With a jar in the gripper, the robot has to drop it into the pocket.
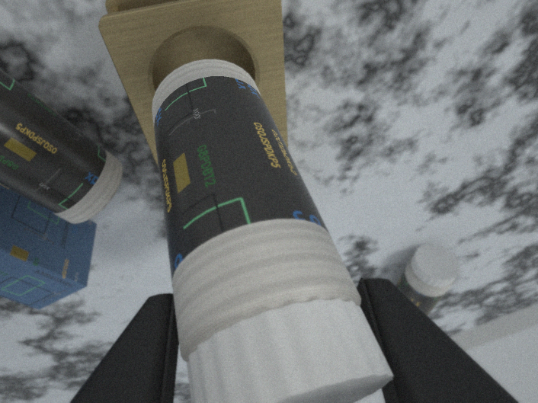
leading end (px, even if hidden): (206, 105)
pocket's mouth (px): (205, 81)
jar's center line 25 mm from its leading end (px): (220, 153)
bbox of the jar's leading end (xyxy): [157, 62, 252, 142]
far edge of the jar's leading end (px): (212, 141)
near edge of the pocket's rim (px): (197, 30)
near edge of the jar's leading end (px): (199, 62)
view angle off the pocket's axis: 30°
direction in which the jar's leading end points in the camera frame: [-0.25, -0.71, 0.66]
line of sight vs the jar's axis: 36°
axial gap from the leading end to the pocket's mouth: 18.8 mm
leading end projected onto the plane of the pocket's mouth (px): (202, 78)
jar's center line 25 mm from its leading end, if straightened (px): (214, 152)
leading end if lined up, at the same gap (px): (210, 109)

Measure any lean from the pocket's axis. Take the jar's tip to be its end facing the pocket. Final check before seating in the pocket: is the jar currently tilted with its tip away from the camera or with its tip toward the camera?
It is tilted with its tip 2° toward the camera.

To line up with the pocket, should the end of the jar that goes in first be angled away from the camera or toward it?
away

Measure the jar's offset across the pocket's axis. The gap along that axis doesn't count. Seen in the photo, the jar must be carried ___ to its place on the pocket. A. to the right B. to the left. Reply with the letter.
A

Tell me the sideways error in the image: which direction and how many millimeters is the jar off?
Left, 1.1 mm

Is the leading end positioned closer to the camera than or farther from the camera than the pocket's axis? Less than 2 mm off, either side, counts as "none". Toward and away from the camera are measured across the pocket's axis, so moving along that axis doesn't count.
none

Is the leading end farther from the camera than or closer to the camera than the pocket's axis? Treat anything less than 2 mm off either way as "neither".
neither

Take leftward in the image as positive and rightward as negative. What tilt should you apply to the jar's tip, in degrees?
-4°

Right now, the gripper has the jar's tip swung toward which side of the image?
Left
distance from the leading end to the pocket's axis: 1.9 mm
